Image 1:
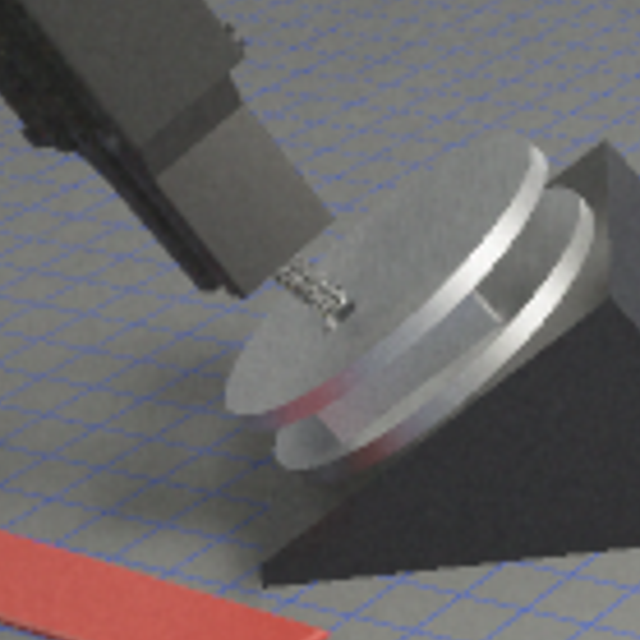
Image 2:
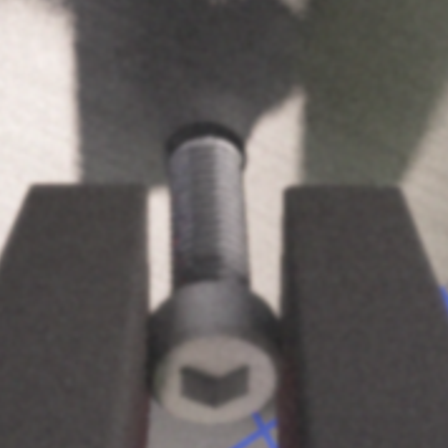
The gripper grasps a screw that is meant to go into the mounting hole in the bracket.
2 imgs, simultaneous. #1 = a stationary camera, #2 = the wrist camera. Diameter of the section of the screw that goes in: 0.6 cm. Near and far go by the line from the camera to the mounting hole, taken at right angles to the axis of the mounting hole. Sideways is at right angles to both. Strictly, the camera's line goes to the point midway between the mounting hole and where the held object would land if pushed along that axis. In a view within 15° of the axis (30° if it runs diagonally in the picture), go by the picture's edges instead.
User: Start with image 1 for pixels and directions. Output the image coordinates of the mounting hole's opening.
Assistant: (339, 317)

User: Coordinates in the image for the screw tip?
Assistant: (334, 306)

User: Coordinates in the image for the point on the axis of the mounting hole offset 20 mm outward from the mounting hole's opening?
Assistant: (259, 231)

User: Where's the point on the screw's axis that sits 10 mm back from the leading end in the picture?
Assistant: (289, 269)

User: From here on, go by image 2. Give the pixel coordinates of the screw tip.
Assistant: (205, 165)

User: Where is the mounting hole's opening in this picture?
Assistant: (204, 159)

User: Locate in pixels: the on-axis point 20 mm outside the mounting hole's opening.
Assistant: (204, 312)

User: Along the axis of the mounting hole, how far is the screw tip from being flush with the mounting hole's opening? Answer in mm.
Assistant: 2 mm

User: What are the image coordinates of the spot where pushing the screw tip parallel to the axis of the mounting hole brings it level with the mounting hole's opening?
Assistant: (205, 152)

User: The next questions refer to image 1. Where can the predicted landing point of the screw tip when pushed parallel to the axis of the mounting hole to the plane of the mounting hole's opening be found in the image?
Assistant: (342, 314)

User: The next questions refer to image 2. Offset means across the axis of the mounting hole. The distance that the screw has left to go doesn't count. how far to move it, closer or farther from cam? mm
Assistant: farther, 1 mm

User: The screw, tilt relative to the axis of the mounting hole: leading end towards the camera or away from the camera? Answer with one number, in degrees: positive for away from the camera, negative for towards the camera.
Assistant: -7

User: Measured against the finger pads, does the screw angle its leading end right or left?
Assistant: Left

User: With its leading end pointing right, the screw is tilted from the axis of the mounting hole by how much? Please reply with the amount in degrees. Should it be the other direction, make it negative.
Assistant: -2
